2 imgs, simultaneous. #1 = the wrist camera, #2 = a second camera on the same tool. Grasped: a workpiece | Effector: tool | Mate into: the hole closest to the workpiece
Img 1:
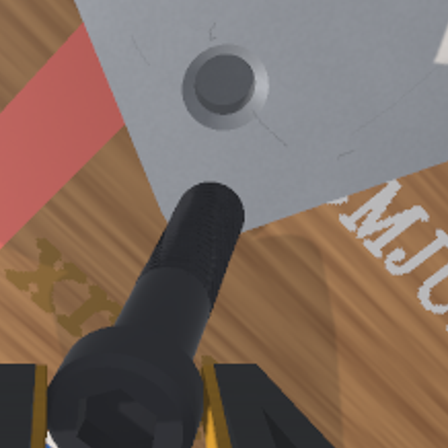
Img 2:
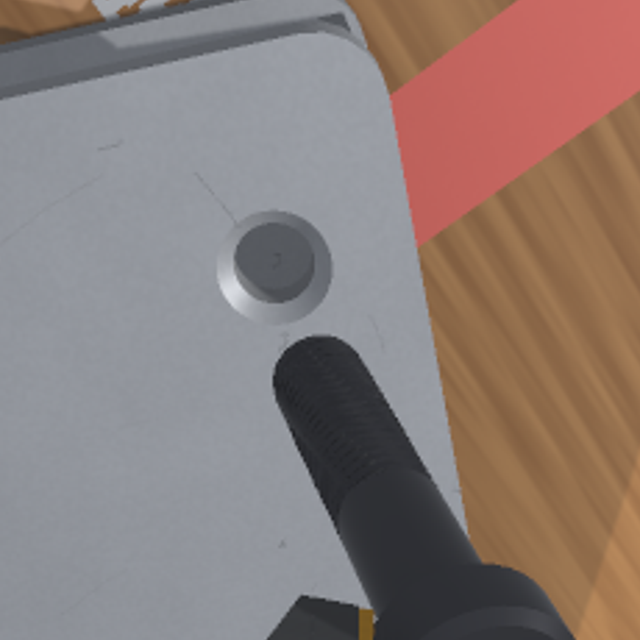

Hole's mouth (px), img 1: (225, 88)
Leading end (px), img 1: (211, 213)
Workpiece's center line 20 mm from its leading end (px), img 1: (177, 287)
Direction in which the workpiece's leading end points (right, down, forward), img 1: [0.28, -0.52, 0.81]
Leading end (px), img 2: (317, 377)
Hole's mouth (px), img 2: (274, 269)
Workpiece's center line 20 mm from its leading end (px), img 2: (378, 492)
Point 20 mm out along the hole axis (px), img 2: (280, 336)
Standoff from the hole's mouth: 38 mm
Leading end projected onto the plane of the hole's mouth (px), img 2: (298, 239)
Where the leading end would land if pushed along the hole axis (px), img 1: (209, 112)
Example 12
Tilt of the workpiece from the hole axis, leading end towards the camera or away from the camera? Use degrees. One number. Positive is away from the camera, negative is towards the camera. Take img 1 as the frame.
1
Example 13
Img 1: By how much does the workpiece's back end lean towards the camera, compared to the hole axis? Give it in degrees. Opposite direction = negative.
1
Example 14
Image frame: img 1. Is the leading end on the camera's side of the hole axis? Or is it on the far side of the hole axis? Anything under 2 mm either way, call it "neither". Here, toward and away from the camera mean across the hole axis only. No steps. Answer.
Far side
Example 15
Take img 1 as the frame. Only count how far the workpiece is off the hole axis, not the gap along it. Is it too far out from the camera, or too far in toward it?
Too far out from the camera, 3 mm.
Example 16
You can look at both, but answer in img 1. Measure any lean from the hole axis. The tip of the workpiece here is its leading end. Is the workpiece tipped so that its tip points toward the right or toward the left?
Its tip points toward the right.
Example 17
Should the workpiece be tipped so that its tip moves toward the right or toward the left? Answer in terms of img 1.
Its tip should move toward the left.
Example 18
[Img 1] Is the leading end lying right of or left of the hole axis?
Left
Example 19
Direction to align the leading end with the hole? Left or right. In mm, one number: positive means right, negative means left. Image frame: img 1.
2
